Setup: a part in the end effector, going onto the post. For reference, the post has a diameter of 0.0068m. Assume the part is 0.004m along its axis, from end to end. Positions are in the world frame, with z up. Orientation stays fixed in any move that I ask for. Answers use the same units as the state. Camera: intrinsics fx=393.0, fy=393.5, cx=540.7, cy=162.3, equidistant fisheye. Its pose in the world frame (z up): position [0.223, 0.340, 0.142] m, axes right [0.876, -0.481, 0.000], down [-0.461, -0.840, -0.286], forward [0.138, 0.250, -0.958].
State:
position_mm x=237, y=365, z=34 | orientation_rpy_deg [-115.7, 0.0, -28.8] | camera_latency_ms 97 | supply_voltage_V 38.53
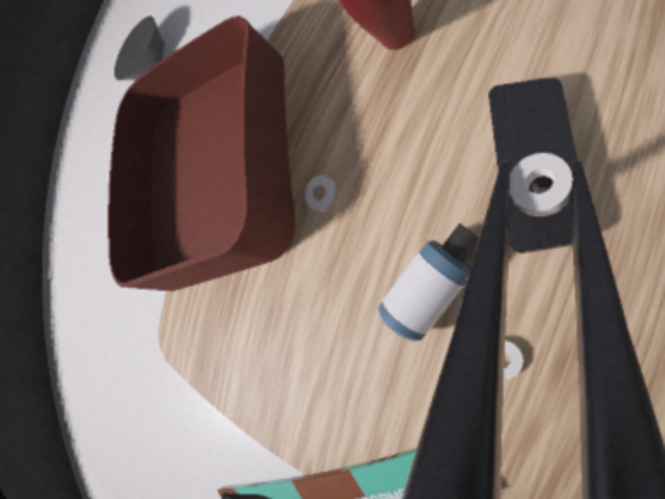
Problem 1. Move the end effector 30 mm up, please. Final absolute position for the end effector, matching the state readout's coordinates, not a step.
x=237, y=365, z=64
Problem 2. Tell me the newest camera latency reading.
97 ms
